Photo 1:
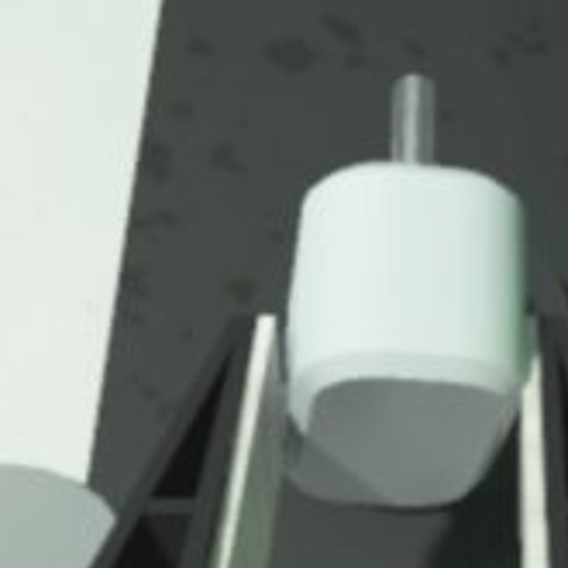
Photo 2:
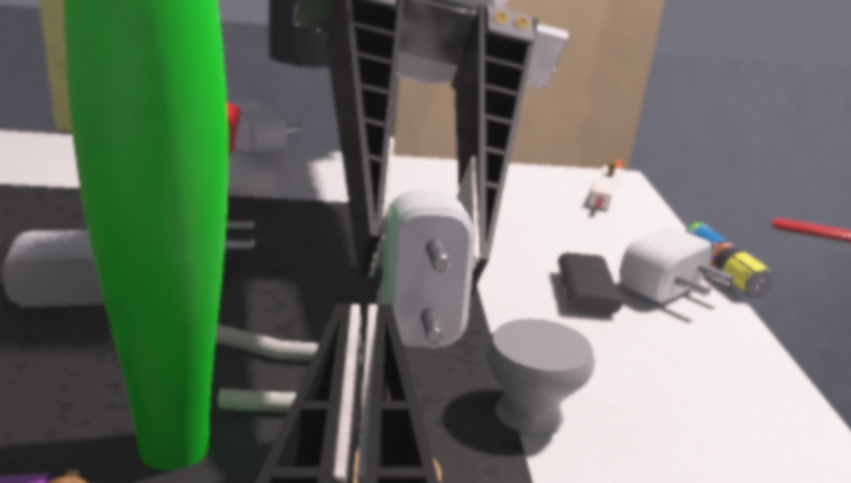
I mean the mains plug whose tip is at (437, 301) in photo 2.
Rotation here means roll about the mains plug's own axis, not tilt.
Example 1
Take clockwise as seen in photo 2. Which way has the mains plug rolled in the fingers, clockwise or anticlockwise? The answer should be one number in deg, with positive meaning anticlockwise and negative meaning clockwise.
10.1

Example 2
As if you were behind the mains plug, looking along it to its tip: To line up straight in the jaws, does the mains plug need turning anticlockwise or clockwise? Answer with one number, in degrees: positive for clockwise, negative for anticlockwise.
-10.1

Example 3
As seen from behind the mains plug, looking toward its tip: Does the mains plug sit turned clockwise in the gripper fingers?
yes
